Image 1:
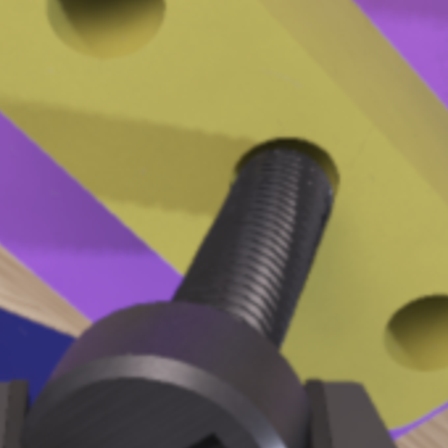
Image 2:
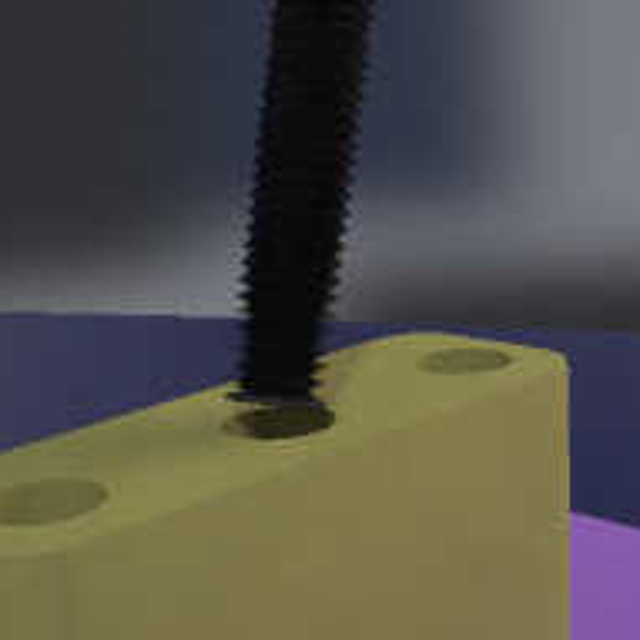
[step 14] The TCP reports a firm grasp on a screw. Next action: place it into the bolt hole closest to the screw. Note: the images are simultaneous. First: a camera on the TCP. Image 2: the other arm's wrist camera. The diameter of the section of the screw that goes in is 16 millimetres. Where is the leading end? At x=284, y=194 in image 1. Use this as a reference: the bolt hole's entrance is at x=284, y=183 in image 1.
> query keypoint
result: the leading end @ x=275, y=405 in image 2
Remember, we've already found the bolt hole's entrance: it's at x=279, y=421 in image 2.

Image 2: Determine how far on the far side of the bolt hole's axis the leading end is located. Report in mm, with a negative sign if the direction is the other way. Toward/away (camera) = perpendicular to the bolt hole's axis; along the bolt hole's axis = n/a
0.2
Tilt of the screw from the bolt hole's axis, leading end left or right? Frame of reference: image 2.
Left
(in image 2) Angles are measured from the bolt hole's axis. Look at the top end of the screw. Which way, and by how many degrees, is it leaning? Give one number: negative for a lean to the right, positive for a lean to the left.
-12°
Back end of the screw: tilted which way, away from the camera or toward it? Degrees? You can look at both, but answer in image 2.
Away from the camera, 15°
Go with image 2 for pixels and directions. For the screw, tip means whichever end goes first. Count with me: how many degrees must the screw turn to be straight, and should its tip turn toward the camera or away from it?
15 degrees, away from the camera.
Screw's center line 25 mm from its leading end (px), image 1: x=255, y=260
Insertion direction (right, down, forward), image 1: [0.00, -0.59, 0.81]
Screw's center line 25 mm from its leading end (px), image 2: x=295, y=239
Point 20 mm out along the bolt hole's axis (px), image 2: x=267, y=290
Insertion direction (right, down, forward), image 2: [0.07, 0.95, 0.29]
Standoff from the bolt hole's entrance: 2.5 mm
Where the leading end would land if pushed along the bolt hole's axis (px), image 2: x=276, y=421
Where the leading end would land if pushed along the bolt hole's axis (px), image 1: x=283, y=185
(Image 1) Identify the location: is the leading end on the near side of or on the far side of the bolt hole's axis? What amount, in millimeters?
Far side, 0.3 mm
